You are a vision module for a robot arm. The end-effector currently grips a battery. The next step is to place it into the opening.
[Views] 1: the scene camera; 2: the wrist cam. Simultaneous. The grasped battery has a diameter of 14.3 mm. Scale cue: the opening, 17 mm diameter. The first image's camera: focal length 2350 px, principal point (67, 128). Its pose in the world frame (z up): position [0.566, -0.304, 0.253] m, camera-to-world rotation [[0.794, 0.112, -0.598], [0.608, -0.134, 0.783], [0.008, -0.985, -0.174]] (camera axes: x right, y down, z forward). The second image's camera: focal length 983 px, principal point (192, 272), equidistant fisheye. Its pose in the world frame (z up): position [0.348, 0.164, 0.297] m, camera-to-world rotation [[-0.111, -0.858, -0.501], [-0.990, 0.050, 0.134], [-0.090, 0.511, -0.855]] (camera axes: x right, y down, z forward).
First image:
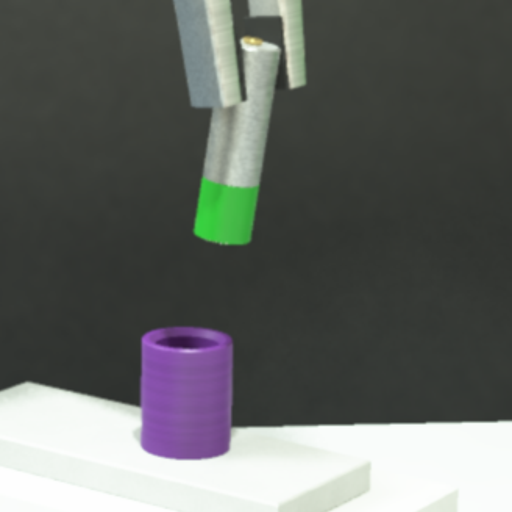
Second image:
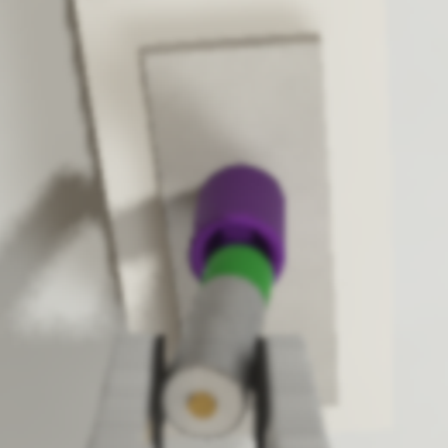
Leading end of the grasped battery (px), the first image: (221, 237)
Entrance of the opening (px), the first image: (187, 338)
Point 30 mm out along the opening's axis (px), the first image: (189, 225)
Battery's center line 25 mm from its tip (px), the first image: (237, 141)
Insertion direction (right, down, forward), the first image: [-0.01, 0.98, 0.17]
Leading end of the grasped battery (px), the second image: (239, 277)
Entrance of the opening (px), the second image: (236, 258)
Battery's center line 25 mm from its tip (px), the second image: (223, 332)
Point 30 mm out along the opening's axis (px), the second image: (229, 328)
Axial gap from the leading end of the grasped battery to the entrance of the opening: 29 mm
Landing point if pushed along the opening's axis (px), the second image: (245, 212)
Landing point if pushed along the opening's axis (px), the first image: (219, 349)

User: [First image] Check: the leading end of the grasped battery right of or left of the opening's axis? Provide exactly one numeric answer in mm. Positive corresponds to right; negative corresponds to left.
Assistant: 8

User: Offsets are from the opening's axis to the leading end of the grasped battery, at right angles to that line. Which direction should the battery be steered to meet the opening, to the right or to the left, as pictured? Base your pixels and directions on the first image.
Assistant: It should be steered to the left.

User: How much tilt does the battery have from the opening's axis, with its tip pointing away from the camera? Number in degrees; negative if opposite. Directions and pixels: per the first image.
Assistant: 1

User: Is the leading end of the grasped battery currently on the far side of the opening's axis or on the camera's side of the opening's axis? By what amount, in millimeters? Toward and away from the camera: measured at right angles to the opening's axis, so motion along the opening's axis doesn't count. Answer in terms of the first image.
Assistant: 9 mm to the camera's side

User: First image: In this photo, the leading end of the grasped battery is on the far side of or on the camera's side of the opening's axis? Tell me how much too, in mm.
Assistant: 9 mm to the camera's side

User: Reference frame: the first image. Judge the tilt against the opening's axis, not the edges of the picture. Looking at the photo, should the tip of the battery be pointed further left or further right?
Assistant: It should be pointed further right.

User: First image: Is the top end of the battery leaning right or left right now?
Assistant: Right
